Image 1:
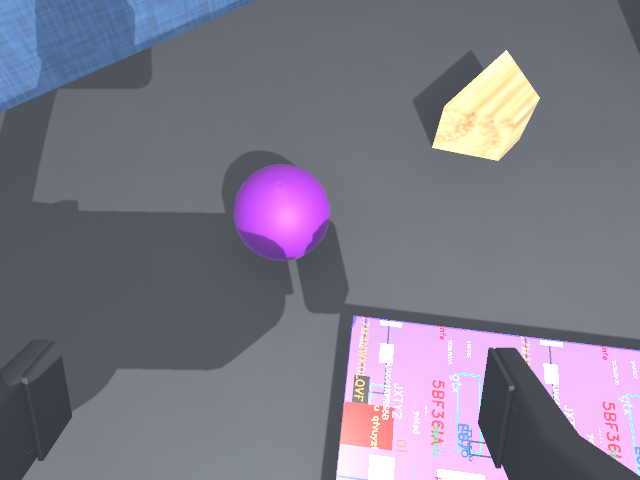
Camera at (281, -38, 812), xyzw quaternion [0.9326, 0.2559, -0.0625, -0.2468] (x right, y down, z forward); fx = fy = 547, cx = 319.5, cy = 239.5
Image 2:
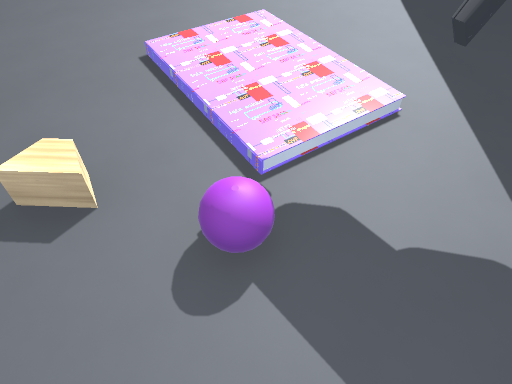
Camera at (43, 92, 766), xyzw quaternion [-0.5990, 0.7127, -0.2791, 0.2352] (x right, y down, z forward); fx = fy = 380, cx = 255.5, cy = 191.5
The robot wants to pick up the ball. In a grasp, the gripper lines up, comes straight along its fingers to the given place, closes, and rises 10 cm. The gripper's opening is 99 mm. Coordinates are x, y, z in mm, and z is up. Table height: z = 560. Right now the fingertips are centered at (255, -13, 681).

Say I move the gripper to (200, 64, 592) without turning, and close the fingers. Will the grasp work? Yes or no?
No

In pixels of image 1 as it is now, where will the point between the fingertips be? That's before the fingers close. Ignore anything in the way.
(276, 230)

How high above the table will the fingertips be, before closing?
32 mm

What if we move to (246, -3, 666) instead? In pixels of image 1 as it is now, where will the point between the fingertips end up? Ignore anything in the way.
(271, 349)

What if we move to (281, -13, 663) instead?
(364, 453)

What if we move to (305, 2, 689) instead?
(506, 433)

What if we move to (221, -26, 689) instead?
(116, 348)

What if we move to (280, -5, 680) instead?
(382, 408)

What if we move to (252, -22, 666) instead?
(251, 421)

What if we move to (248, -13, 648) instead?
(262, 401)

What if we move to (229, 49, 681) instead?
(313, 159)
